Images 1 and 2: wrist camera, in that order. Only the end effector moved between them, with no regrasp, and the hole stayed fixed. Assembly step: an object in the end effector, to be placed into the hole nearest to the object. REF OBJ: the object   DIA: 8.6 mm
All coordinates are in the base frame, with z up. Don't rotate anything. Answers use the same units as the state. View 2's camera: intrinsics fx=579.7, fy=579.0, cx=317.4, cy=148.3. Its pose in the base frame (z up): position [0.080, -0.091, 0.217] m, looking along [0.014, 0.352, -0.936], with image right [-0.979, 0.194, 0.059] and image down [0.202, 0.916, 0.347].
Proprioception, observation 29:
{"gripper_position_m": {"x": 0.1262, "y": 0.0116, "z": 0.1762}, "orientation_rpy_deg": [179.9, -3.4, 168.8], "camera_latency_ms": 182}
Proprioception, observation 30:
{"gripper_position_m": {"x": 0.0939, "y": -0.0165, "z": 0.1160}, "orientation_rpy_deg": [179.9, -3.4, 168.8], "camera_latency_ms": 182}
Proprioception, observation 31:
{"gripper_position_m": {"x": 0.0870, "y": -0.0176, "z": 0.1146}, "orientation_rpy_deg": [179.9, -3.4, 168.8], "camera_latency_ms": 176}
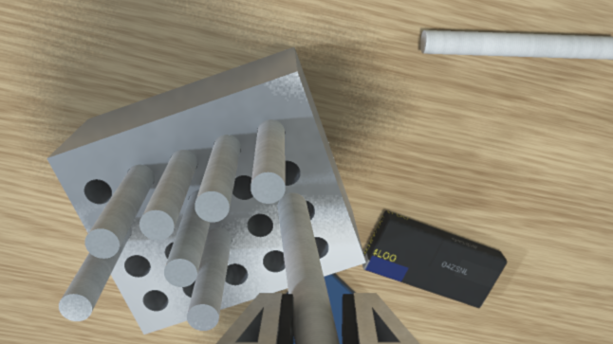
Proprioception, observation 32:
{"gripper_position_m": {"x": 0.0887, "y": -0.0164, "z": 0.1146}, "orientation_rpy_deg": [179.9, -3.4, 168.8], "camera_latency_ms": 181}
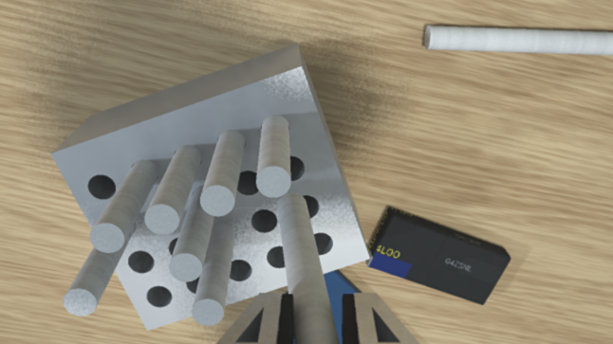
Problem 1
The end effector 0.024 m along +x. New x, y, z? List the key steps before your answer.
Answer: Now at {"x": 0.0887, "y": -0.0164, "z": 0.1146}
Move by {"x": 0.0240, "y": 0.0000, "z": 0.0000}
x: 0.0887 + 0.0240 = 0.1127
y: -0.0164 + 0.0000 = -0.0164
z: 0.1146 + 0.0000 = 0.1146
Answer: {"x": 0.1127, "y": -0.0164, "z": 0.1146}

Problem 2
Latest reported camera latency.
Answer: 181 ms
